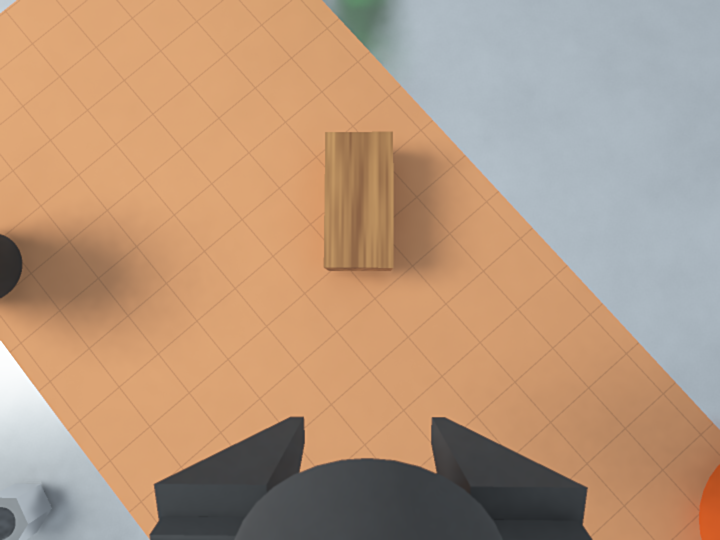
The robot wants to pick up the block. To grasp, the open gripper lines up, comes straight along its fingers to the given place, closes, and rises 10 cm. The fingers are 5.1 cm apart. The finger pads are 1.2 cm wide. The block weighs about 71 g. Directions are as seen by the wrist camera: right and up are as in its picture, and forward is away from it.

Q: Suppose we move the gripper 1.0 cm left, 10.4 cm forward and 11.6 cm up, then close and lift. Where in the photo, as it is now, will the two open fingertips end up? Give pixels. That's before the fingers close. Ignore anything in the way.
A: (313, 197) and (385, 196)

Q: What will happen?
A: A finger hits the block on the way in.

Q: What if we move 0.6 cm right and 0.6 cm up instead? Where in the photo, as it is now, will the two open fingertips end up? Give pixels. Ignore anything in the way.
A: (318, 413) and (444, 414)

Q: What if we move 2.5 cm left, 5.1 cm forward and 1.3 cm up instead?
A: (274, 362) and (366, 362)

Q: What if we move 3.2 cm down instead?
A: (304, 507) and (431, 508)

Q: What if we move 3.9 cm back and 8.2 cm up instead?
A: (282, 209) and (459, 208)

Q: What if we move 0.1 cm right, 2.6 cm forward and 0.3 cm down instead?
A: (316, 409) and (422, 409)

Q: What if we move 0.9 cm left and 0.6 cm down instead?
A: (282, 442) and (409, 443)

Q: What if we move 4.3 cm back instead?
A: (279, 500) and (463, 502)

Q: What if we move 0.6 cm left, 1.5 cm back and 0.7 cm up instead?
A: (281, 428) and (423, 428)
